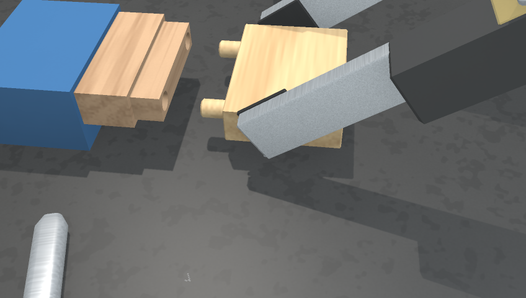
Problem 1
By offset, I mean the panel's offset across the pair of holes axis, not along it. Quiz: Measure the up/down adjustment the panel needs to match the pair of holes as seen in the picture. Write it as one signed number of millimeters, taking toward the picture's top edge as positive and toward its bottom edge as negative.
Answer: +2 mm
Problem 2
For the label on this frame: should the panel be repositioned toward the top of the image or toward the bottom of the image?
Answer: Top
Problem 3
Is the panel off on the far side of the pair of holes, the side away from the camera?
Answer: Yes
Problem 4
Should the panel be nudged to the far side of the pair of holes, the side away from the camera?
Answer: No
